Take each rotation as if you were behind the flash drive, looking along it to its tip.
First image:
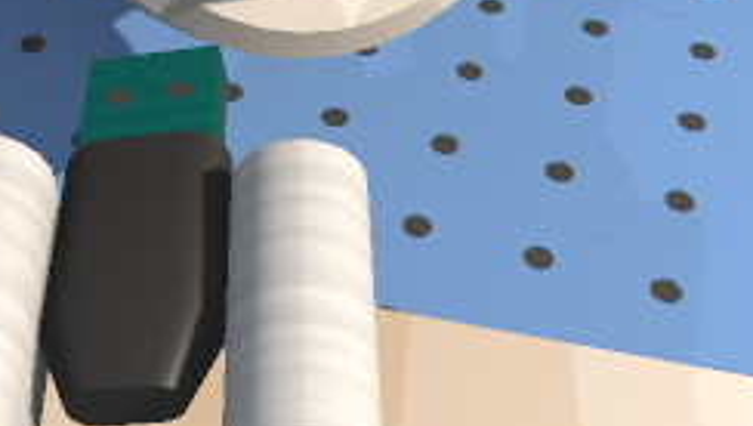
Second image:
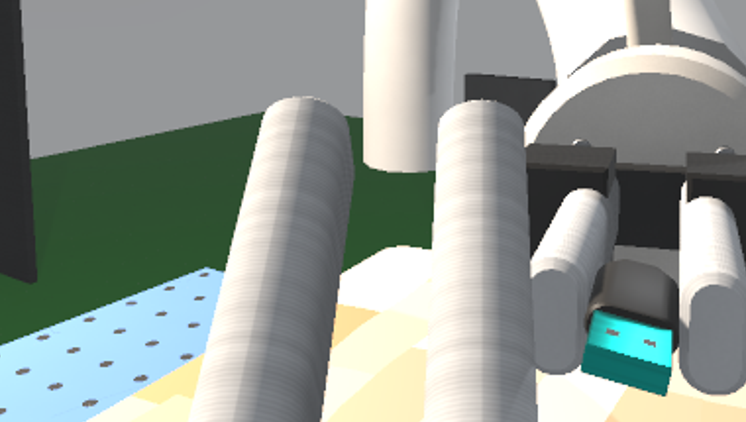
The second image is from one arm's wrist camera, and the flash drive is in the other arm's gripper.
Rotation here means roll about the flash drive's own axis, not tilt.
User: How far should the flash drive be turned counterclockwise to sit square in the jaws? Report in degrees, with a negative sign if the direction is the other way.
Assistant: -10.2
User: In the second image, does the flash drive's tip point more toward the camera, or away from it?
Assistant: Toward
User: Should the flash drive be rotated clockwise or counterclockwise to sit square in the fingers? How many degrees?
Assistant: Clockwise, 10.2 degrees
